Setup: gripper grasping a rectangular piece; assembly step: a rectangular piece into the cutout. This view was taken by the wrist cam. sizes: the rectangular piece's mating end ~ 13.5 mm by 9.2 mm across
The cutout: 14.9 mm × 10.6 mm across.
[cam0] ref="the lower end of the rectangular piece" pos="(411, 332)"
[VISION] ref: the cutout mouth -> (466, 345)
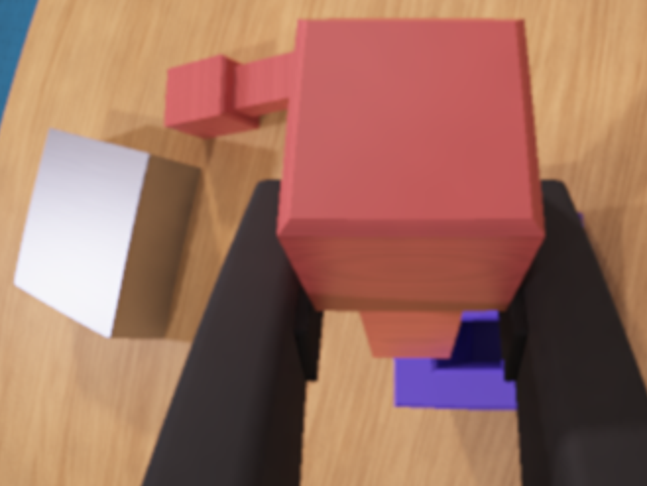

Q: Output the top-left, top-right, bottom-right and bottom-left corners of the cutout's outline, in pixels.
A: (433, 321), (498, 319), (500, 369), (434, 369)
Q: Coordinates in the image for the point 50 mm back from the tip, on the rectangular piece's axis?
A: (411, 246)
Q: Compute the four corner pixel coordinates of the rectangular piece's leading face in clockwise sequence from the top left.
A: (373, 308), (448, 308), (449, 357), (372, 357)
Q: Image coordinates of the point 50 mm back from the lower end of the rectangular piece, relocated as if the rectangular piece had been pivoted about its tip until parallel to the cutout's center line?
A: (223, 341)
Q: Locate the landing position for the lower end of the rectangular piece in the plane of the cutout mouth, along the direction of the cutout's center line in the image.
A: (465, 328)
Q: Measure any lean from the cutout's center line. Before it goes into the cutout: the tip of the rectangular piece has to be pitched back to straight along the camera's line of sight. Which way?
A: Toward the lens
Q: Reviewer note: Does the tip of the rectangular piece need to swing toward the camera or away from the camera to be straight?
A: The tip needs to swing 28.0° toward the camera.
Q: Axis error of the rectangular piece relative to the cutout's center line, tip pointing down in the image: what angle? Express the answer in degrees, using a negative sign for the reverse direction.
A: 10.6
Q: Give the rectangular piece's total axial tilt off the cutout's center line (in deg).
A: 29.8°
